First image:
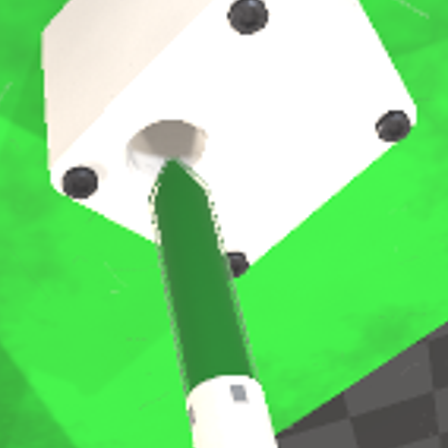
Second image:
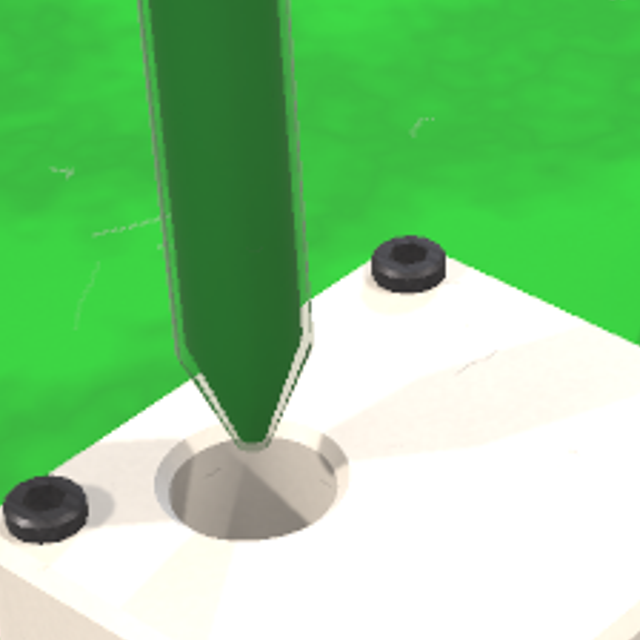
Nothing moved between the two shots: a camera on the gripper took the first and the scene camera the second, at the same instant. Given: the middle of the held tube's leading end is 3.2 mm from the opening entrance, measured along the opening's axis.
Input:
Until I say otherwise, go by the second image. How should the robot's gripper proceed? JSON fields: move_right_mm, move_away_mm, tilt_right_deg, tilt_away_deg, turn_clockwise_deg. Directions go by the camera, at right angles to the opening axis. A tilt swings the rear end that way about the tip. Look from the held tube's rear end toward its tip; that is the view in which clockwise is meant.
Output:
{"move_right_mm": -0.3, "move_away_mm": -0.7, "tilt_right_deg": 0, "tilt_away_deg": 0, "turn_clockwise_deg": 0}
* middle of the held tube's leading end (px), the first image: (172, 161)
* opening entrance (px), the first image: (168, 153)
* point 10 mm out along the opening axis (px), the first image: (175, 188)
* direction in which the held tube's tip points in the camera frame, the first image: [-0.22, -0.73, 0.65]
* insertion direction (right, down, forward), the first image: [-0.22, -0.73, 0.65]
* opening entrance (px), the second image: (252, 478)
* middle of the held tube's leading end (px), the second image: (253, 442)
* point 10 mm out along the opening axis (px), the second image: (243, 381)
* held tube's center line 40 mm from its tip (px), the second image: (214, 15)
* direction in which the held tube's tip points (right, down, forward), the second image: [0.02, 0.77, 0.63]
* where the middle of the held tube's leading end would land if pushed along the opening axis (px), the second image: (255, 472)
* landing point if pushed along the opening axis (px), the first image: (169, 150)
